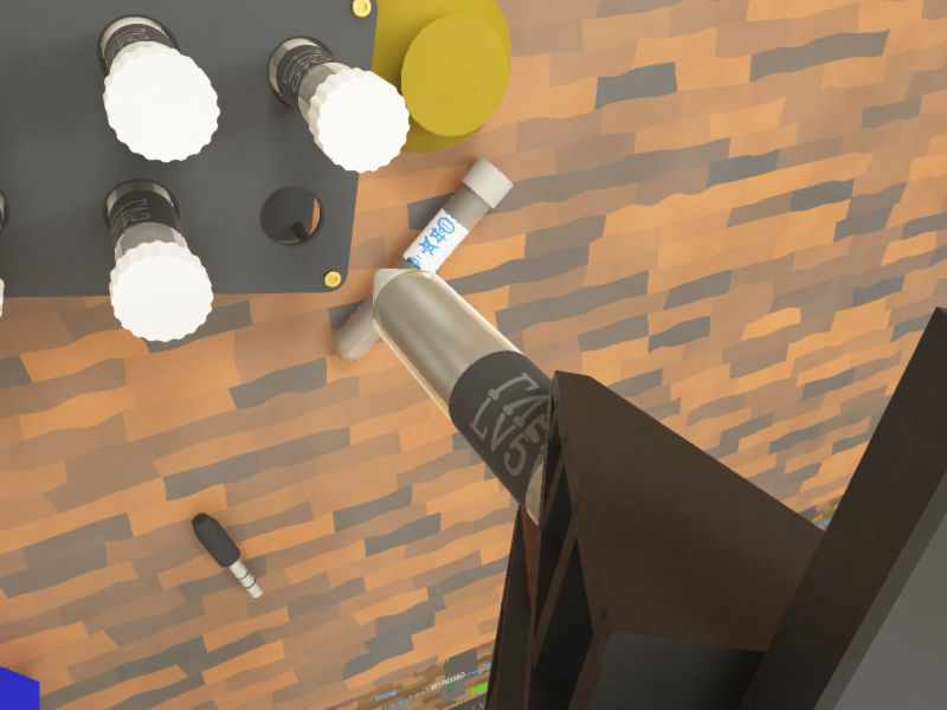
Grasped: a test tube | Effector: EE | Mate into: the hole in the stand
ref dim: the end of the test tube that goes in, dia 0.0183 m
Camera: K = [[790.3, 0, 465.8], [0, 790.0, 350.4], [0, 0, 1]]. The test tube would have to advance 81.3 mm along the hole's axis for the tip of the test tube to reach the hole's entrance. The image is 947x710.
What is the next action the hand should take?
Swing the test tube's rear end 3.6 deg to the left, pivoting on its tip. Shift the test tube 4 mm to the left and 15 mm toward the bottom of the picture. Then guide it straight in.
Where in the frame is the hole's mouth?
(291, 217)
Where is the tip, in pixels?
(382, 277)
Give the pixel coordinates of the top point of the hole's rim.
(288, 188)
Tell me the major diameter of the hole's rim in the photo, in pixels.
62
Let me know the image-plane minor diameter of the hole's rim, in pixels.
57
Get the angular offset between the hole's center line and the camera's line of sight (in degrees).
24.0
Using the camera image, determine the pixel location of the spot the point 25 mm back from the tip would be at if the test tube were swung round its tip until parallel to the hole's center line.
(421, 326)
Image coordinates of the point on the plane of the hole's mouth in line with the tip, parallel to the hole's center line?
(298, 172)
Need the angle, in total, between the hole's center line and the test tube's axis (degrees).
3.6
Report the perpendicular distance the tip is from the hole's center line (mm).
15
